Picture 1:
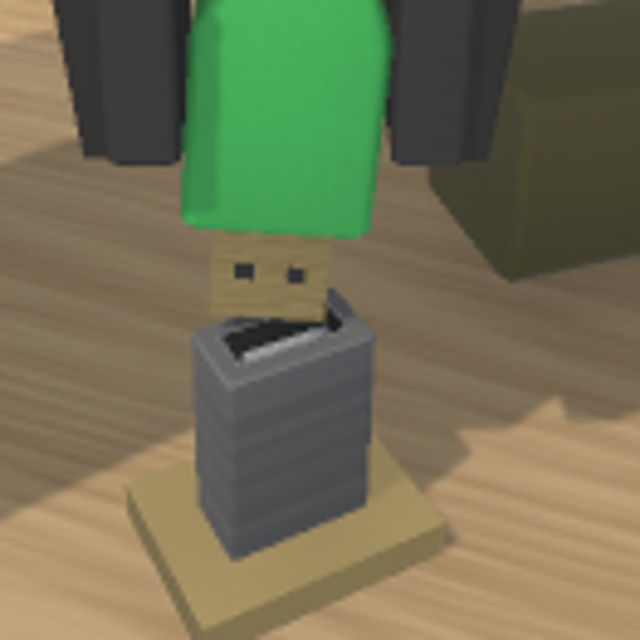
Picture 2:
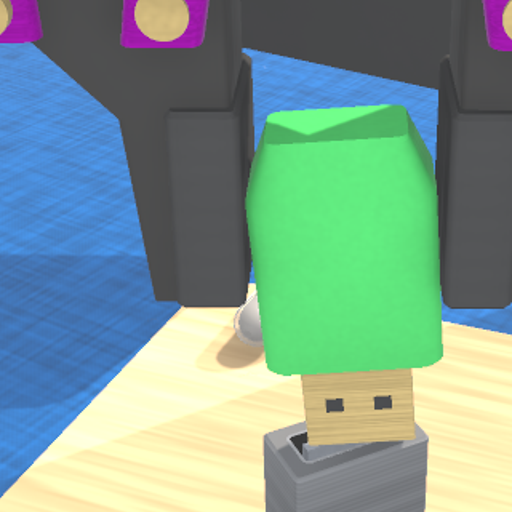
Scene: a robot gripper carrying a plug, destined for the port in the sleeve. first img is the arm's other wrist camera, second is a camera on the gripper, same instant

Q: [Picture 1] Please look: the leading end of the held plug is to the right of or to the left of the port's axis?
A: Left
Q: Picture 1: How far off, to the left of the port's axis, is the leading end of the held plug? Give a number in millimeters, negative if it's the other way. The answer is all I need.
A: +1.8
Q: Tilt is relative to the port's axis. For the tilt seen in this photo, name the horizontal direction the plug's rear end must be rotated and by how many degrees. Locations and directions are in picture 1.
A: Left, 4°
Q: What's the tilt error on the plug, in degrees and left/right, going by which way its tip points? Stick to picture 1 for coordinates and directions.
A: 4° left
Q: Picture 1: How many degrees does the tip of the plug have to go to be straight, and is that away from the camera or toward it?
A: 2°, away from the camera
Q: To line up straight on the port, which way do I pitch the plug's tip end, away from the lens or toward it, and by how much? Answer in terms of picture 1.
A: Away from the lens, 2°
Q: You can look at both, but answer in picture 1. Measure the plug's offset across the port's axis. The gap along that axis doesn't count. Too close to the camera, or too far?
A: Too far.
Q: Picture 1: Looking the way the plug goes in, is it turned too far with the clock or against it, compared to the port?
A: With it
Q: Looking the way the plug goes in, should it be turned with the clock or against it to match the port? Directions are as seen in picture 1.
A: Against it
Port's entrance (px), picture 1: (283, 332)
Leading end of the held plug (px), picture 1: (266, 306)
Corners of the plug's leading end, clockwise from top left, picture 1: (210, 290), (322, 297), (324, 323), (207, 315)
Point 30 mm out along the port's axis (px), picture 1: (284, 76)
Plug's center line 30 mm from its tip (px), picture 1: (290, 44)
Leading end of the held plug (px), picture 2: (361, 431)
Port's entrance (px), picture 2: (345, 434)
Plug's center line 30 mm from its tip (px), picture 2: (342, 198)
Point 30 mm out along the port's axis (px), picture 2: (347, 201)
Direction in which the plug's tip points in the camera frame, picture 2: [0.06, 0.87, 0.48]
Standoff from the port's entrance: 1.9 mm
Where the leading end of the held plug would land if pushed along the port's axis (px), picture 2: (361, 444)
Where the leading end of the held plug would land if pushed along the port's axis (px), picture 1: (266, 320)
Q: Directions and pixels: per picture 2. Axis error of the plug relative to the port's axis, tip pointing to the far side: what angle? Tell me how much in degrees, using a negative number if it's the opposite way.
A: +2
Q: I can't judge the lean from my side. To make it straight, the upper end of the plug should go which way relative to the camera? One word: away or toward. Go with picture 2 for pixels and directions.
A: away
